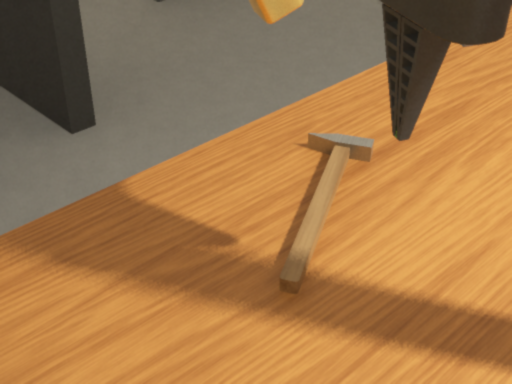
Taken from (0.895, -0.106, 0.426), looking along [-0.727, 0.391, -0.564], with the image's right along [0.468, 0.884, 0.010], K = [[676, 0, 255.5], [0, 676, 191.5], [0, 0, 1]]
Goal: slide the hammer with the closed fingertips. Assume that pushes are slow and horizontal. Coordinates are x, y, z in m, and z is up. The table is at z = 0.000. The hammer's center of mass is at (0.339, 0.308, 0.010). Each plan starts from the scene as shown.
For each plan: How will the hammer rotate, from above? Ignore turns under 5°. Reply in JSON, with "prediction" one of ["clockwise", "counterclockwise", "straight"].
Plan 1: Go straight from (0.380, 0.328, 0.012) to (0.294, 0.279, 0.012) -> {"prediction": "clockwise"}
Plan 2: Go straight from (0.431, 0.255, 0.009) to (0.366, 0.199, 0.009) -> {"prediction": "clockwise"}
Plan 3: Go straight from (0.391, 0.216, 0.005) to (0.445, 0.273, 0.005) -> {"prediction": "counterclockwise"}
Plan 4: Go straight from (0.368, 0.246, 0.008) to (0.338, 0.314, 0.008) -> {"prediction": "counterclockwise"}
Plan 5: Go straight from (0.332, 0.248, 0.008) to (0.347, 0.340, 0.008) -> {"prediction": "counterclockwise"}
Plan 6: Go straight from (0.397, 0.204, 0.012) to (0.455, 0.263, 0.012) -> {"prediction": "counterclockwise"}
